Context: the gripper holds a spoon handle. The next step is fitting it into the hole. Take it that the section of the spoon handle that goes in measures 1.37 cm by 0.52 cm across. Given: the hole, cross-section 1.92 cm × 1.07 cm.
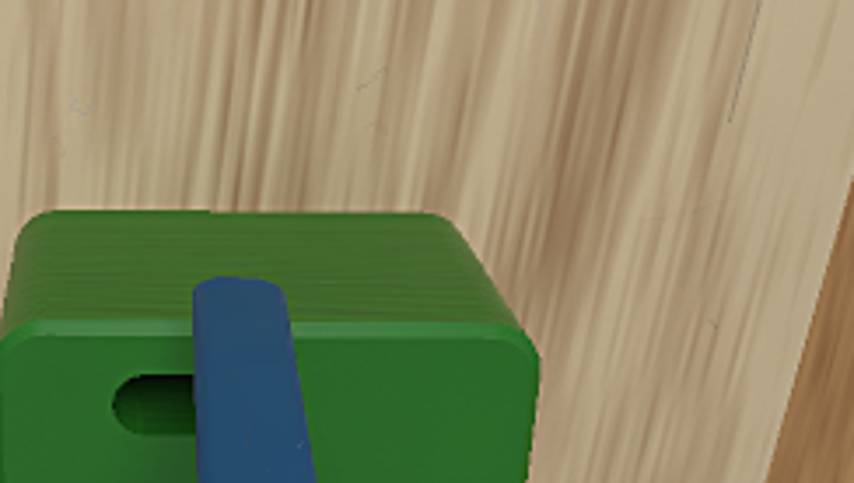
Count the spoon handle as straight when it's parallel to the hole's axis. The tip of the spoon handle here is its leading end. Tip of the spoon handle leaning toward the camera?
Yes

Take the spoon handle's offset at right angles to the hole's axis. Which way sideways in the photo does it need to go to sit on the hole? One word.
left

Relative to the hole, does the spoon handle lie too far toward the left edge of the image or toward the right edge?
It lies too far toward the right edge.

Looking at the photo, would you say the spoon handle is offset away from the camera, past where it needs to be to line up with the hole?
No

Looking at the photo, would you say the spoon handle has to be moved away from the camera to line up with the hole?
Yes

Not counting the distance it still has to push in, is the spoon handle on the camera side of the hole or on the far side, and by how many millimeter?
On the camera side, 21.4 mm.

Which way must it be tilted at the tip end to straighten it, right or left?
left

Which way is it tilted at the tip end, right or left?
right

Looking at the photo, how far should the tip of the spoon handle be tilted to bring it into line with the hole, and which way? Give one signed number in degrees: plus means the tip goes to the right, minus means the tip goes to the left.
-2.3°
